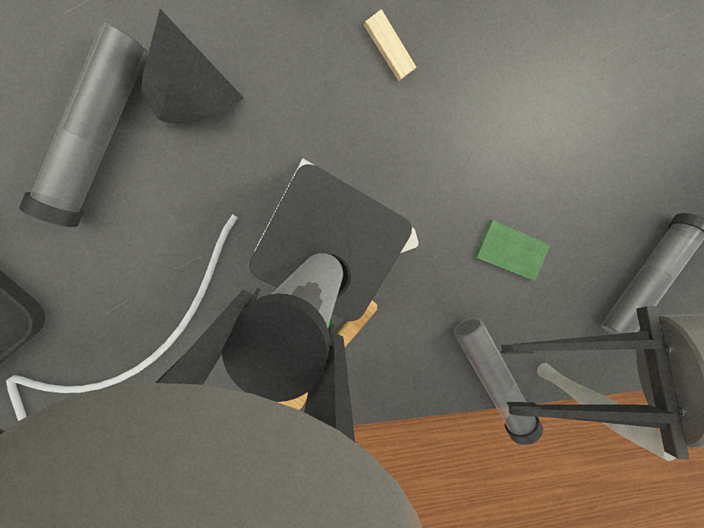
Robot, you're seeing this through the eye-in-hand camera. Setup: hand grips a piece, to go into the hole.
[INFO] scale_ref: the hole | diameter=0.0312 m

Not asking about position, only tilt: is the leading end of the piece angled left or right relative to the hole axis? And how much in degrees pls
Right, 8°
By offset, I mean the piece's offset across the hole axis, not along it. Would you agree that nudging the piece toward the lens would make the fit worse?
Yes
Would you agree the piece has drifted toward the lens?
Yes
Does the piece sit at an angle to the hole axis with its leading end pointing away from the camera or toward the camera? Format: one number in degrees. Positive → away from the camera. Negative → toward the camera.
8
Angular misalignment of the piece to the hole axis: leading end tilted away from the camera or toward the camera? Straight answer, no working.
Away
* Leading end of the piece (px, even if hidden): [322, 273]
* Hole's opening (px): [326, 277]
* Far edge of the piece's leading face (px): [325, 290]
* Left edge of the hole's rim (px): [305, 281]
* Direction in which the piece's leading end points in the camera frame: [0.03, -0.16, 0.99]
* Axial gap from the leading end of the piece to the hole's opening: 3.0 mm
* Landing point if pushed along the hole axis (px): [322, 272]
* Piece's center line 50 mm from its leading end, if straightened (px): [327, 298]
